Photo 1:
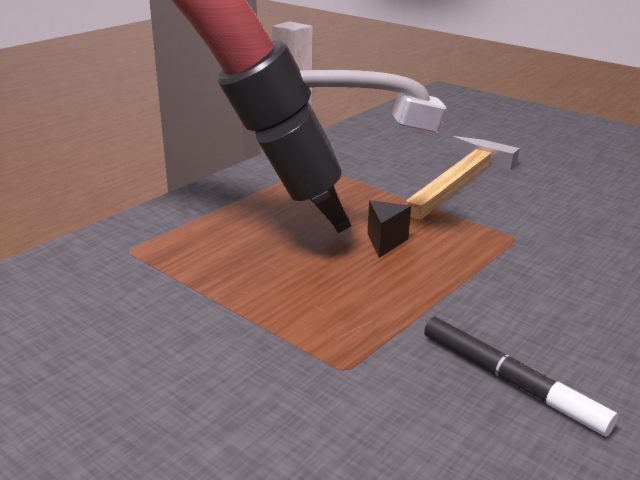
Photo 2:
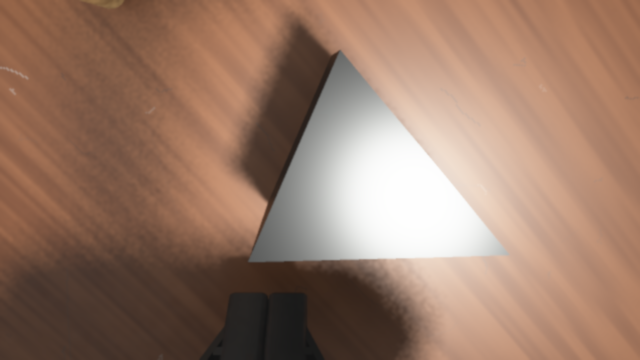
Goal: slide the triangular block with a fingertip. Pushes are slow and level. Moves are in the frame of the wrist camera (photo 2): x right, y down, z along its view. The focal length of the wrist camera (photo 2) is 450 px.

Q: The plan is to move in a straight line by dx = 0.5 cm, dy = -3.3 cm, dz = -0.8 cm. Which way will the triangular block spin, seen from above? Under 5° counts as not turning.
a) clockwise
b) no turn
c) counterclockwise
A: a
